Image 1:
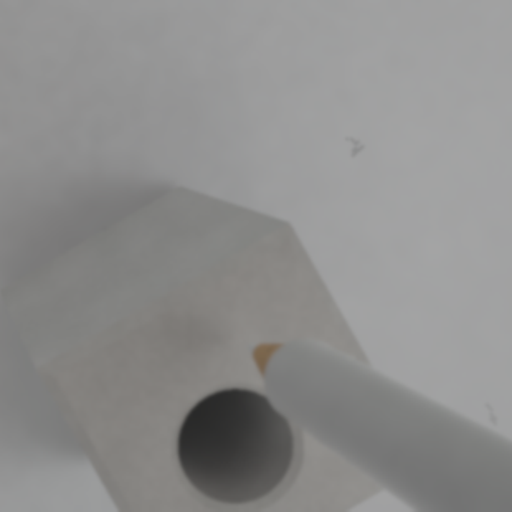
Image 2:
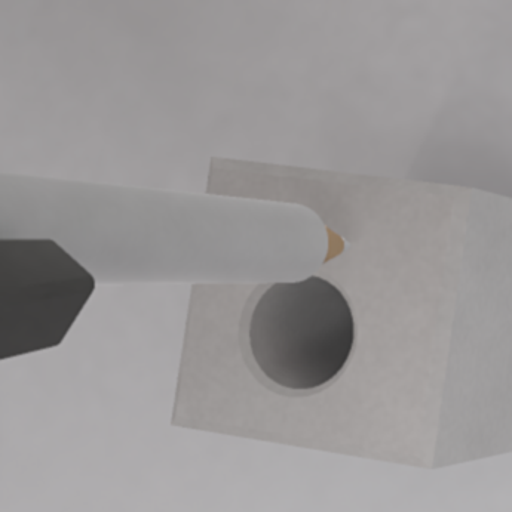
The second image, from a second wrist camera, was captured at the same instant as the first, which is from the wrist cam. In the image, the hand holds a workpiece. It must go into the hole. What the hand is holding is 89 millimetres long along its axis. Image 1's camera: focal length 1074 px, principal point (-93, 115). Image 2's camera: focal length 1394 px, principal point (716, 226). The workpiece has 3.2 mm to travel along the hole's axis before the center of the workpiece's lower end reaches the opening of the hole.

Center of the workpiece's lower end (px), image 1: (251, 347)
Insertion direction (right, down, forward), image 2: [0.22, 0.08, 0.97]

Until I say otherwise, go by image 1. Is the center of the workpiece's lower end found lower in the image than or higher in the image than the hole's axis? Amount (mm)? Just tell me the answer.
11.1 mm higher

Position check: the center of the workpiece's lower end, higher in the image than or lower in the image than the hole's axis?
Higher
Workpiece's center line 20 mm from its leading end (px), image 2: (246, 240)
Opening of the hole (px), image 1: (237, 448)
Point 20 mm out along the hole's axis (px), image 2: (182, 330)
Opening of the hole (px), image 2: (297, 331)
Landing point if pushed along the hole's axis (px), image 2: (362, 247)
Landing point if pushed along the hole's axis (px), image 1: (241, 339)

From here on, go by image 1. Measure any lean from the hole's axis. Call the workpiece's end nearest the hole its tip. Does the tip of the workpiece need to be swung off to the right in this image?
Yes.

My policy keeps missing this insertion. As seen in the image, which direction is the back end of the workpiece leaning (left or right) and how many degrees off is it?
Right, 3.8 degrees
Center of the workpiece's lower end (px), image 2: (347, 245)

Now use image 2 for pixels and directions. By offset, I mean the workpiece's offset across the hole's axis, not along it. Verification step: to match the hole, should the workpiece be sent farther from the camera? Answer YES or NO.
YES
